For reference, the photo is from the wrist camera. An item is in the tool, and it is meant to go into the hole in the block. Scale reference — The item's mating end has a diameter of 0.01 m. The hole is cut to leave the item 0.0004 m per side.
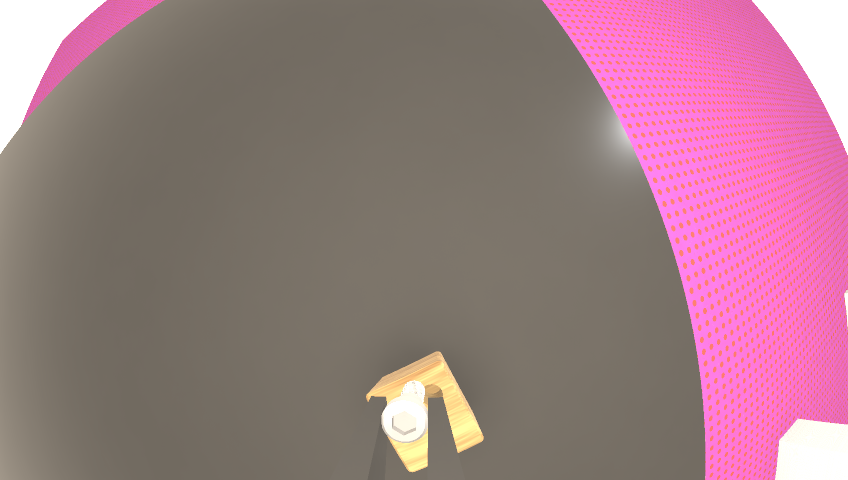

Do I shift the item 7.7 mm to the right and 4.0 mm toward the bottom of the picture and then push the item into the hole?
Not yet. Swing the item's rear end 2 deg toward the top of the picture, pivoting on its tip. Then make that move, and push it straight in.
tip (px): [414, 390]
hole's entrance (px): [431, 394]
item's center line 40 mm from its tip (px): [405, 419]
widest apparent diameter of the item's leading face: 21 px
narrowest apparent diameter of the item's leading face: 20 px
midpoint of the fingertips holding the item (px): [407, 406]
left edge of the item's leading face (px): [403, 390]
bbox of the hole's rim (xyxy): [420, 384, 442, 405]
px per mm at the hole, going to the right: 2.1
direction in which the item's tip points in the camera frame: [0.03, 0.21, 0.98]

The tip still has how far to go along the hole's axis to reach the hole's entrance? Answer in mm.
Hard to tell when looking along the axis: probably 4 to 22 mm. A side view would settle it.
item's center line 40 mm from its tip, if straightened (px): [407, 415]
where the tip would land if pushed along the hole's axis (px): [415, 386]
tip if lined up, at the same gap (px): [431, 398]
